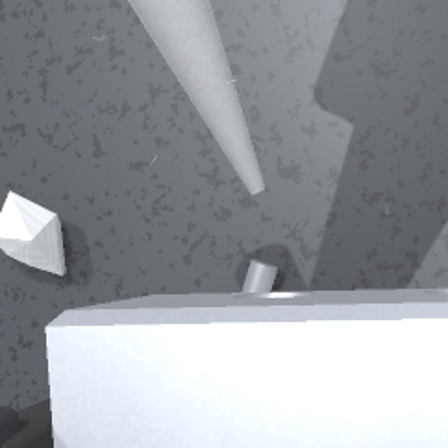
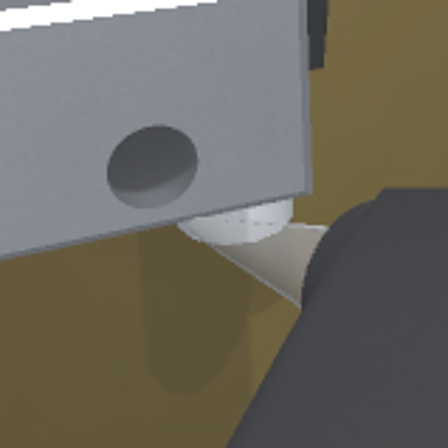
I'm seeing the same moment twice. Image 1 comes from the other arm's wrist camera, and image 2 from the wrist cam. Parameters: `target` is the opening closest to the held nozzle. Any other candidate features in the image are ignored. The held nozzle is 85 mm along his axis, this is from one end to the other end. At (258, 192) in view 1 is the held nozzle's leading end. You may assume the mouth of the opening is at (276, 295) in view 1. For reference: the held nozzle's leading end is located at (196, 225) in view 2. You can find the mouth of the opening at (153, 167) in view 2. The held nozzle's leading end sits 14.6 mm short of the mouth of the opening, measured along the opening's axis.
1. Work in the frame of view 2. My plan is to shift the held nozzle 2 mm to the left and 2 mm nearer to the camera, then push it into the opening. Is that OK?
Not yet. Tilt the held nozzle's back end 22.6° to the left and 4.4° further from the camera, pivoting on its tip. Then make that move, and slide it straight in.
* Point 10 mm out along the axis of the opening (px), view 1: (273, 223)
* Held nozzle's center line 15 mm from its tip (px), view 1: (212, 90)
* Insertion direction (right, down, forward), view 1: [0.03, 0.99, 0.12]
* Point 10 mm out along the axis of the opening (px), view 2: (168, 201)
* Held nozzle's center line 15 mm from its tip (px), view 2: (267, 250)
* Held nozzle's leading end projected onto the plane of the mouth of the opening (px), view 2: (171, 175)
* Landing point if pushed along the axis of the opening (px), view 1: (262, 294)
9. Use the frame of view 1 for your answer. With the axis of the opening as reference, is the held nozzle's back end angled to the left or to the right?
Left
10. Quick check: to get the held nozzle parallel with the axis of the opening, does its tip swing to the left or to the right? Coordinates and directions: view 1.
Left
